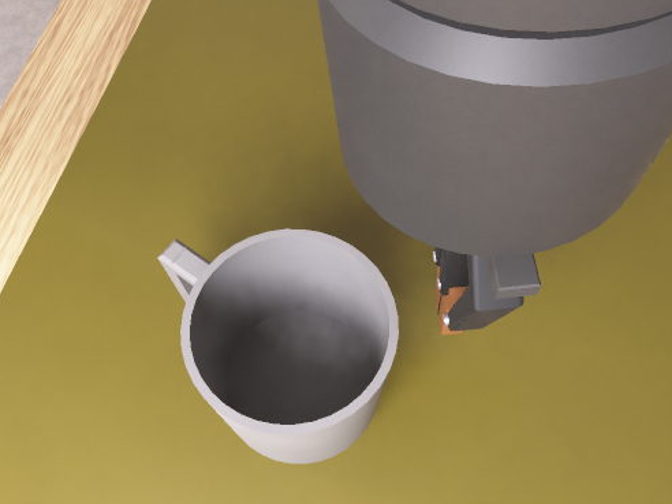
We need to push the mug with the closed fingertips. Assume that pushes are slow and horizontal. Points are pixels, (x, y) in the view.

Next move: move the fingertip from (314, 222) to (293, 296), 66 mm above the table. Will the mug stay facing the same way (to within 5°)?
Yes
